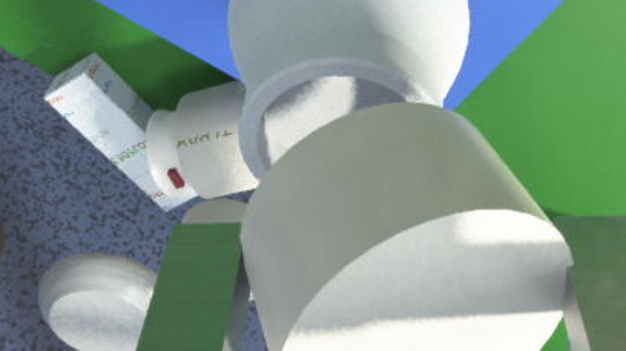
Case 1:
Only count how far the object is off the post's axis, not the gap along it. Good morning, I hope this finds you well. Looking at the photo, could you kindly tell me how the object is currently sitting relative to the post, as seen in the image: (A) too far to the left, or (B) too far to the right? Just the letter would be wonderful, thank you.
B
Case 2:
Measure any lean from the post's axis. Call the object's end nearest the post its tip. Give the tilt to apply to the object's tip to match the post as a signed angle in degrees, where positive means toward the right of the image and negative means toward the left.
+21°
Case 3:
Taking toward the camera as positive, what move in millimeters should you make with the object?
-3 mm
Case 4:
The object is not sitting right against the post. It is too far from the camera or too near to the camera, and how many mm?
Too near to the camera, by 3 mm.
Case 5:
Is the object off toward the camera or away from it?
toward
